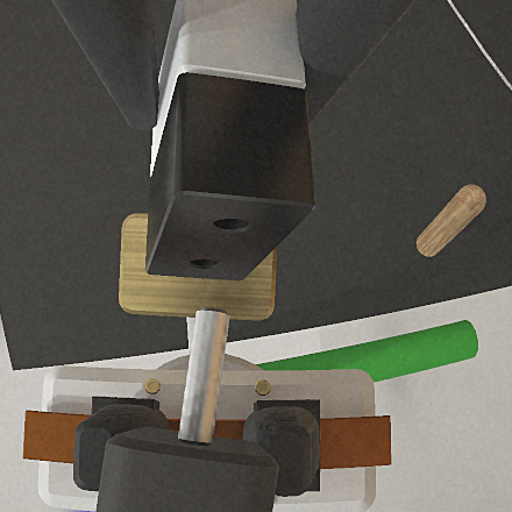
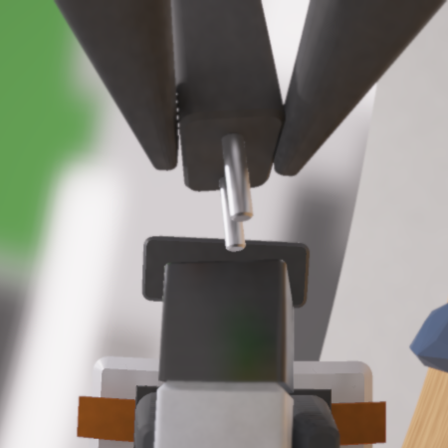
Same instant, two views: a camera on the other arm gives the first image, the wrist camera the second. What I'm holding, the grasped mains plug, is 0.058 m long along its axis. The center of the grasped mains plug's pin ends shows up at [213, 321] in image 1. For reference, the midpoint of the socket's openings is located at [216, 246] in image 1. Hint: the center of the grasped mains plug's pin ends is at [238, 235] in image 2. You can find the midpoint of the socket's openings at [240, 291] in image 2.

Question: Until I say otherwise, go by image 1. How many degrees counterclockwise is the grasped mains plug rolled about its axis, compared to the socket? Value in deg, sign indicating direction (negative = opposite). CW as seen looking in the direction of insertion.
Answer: 12
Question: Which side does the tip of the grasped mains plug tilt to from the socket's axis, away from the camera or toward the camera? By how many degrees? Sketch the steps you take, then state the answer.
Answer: If it were straight, the grasped mains plug would be seen about 79° from end-on
It's seen about 81° from end-on
Its rear end leans 81 - 79 = 2° away from the camera, so its tip points toward the camera
Final answer: Toward, 2 degrees
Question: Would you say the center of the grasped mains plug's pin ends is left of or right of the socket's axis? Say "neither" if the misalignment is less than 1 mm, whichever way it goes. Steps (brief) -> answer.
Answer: Tip at [213, 321], socket at [216, 246]
Gap along the axis ≈ 12.4 mm
Pushed straight in, it lands at [214, 241]
Its miss has a component of 2.0 px left
Scale that way ≈ 6.45 px/mm
Offset = 2.0 / 6.45 = 0.3 mm
Final answer: neither
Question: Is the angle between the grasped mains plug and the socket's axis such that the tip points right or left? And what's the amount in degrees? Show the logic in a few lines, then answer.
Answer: Tip at [213, 321]
20 mm back along its center line: [194, 456]
If it were straight, that would be at [211, 458]
The difference has a component of 17.1 px left
At about 7.09 px/mm, that's 17.1 / 7.09 = 2.4 mm
Its rear end leans asin(2.4 / 20) = 7° that way, so its tip points right
Final answer: Right, 7 degrees
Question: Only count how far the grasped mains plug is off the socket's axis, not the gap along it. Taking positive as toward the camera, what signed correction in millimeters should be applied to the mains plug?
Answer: -2.5 mm
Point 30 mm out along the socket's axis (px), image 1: [213, 441]
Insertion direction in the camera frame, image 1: [0.02, -0.93, 0.37]
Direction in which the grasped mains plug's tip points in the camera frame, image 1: [0.14, -0.94, 0.32]
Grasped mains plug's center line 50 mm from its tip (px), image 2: [216, 45]
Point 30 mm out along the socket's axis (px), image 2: [241, 154]
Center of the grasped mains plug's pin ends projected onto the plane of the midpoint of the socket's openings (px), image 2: [237, 294]
